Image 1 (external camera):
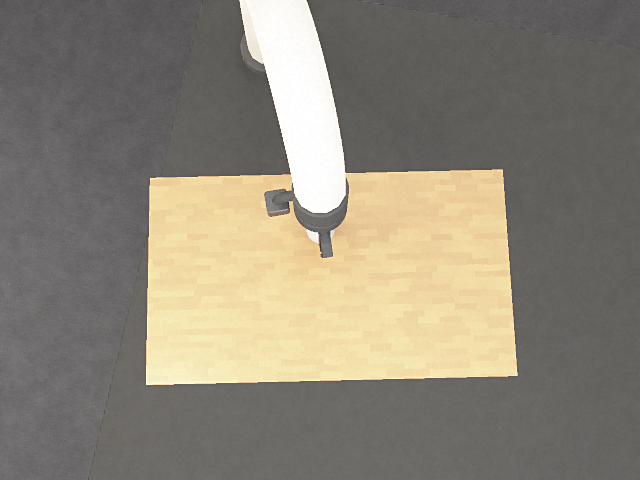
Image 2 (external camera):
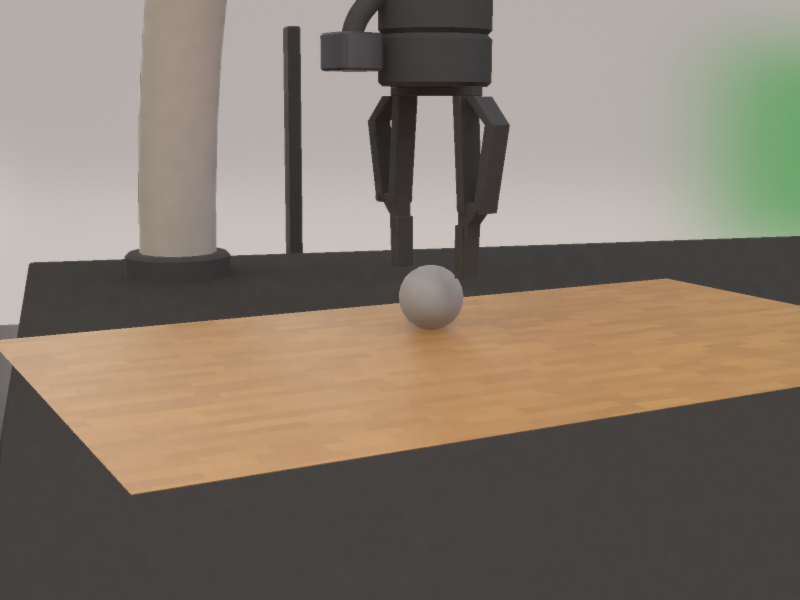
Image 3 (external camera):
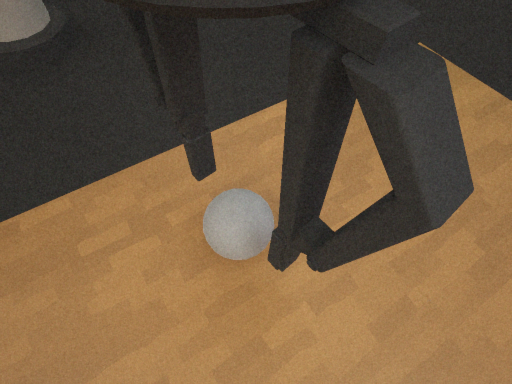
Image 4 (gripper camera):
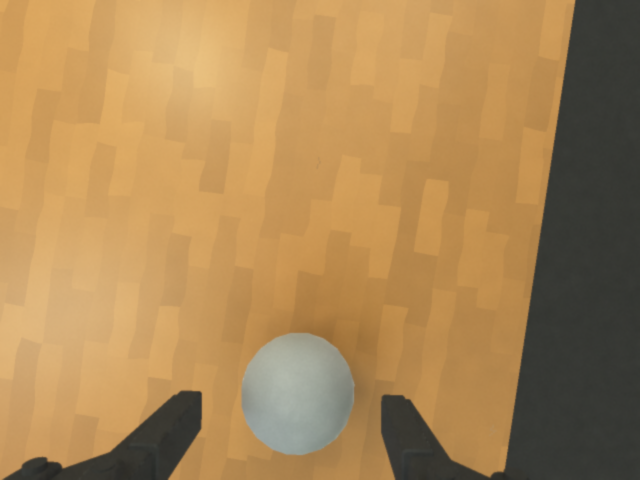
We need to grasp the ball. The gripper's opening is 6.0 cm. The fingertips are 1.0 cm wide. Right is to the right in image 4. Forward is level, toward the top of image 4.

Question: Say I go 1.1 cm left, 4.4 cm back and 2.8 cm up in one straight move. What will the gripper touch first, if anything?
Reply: Nothing
